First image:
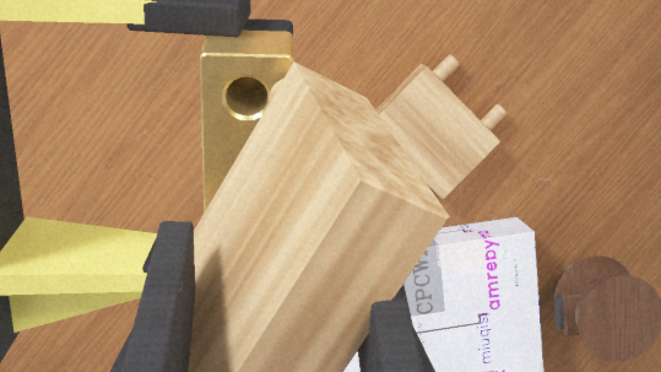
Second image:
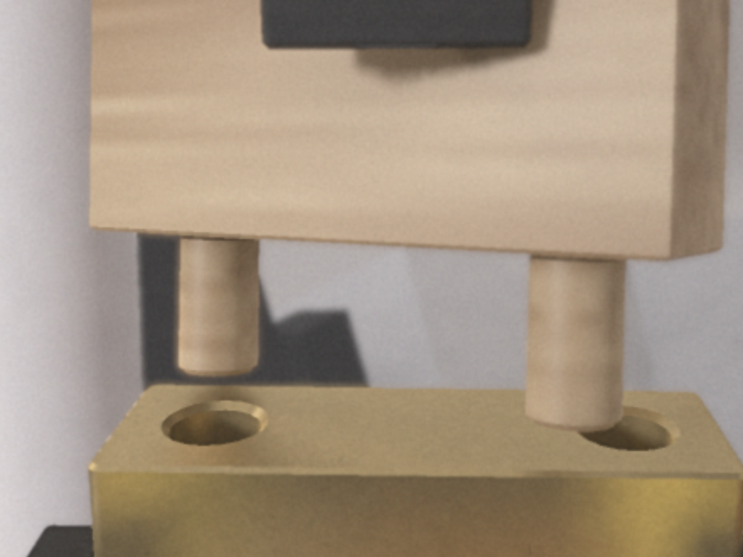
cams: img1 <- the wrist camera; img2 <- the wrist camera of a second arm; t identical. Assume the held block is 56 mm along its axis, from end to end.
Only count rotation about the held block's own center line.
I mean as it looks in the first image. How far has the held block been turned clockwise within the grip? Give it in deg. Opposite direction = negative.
+29

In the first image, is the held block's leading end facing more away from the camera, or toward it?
Away

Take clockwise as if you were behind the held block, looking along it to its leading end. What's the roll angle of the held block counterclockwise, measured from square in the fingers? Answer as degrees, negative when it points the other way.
-29

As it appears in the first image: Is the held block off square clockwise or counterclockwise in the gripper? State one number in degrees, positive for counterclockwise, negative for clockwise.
-29
